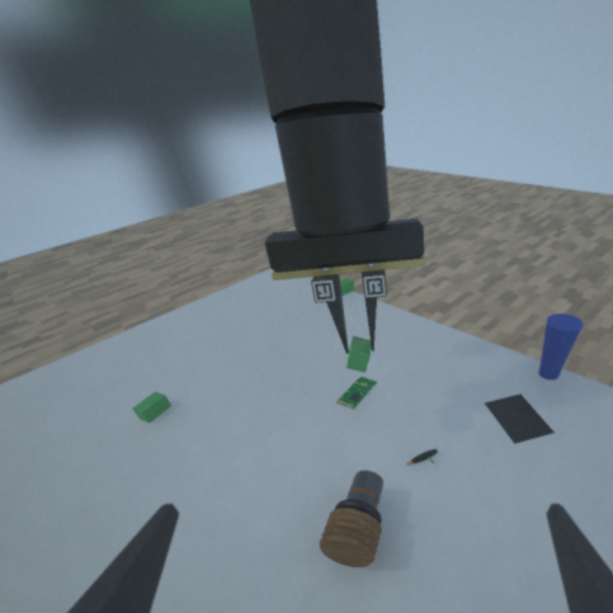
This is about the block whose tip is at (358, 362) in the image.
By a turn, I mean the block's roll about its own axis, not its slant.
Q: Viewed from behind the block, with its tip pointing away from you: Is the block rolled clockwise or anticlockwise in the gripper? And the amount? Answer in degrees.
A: Anticlockwise, 21 degrees
